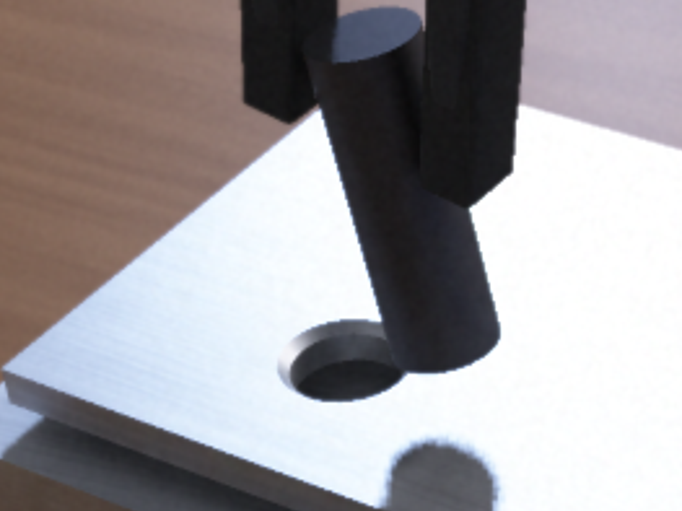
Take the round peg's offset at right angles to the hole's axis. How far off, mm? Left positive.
-12.3 mm
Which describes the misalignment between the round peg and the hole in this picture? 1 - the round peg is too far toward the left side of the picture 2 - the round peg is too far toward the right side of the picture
2
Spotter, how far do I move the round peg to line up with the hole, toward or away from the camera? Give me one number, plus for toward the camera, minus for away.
-9.7 mm
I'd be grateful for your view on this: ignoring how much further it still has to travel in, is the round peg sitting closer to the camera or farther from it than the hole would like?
closer
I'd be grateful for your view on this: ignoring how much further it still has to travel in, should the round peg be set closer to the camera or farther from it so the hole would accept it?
farther
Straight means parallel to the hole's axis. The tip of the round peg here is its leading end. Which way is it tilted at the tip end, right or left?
right
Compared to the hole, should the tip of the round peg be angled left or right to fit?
Left.
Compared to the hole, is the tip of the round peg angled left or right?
Right.
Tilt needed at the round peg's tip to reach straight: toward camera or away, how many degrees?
Away, 7°
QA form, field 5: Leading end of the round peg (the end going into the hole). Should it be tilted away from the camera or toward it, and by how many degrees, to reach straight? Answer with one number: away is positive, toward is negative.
7°
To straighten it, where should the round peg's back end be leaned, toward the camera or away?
It should be leaned toward the camera.
